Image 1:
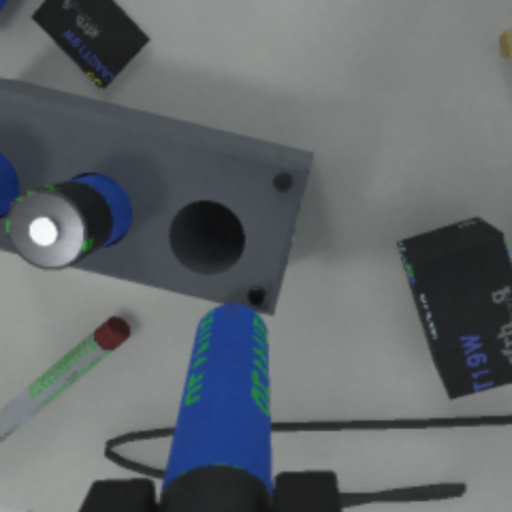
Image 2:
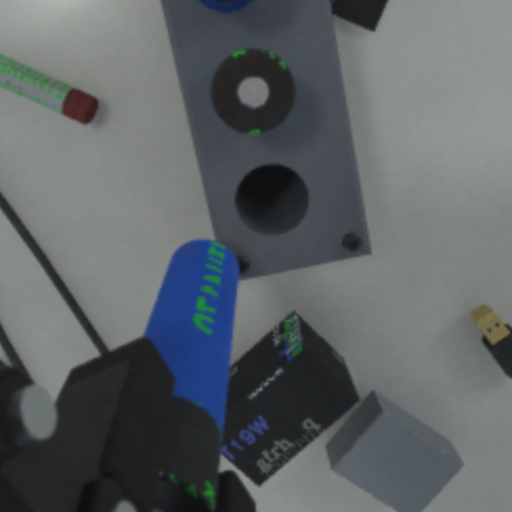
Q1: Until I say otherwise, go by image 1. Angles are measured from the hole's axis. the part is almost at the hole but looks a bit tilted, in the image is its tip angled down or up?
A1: its tip is angled up.
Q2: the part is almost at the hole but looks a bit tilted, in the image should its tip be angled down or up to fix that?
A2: its tip should be angled down.
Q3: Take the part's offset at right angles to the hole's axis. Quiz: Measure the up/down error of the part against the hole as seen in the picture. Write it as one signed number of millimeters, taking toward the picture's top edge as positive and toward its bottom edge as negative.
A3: -23.6 mm
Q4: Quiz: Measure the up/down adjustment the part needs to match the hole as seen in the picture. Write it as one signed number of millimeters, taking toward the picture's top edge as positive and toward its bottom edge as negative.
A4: +23.6 mm
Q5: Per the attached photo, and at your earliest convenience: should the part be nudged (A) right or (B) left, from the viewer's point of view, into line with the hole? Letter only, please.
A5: B
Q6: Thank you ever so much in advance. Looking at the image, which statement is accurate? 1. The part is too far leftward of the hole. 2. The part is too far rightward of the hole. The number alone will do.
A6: 2
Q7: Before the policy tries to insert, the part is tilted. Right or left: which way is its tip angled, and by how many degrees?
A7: Left, 7 degrees
